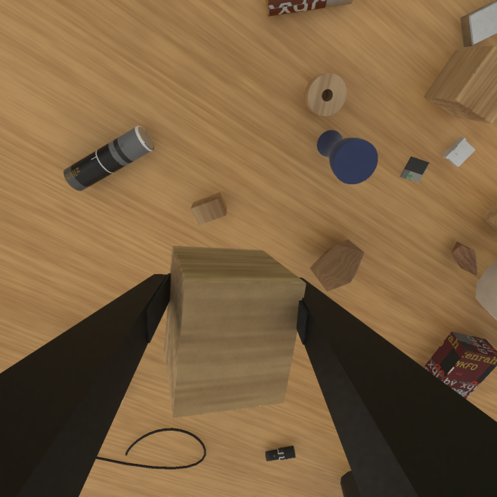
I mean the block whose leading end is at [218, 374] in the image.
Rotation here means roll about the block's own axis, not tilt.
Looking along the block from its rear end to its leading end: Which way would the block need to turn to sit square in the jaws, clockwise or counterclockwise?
Clockwise
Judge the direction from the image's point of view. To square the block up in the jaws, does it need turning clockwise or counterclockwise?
Clockwise
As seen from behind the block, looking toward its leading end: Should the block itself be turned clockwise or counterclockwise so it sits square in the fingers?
Clockwise
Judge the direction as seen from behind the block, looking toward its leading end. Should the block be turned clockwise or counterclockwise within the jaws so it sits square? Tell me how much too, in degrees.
Clockwise, 16 deg
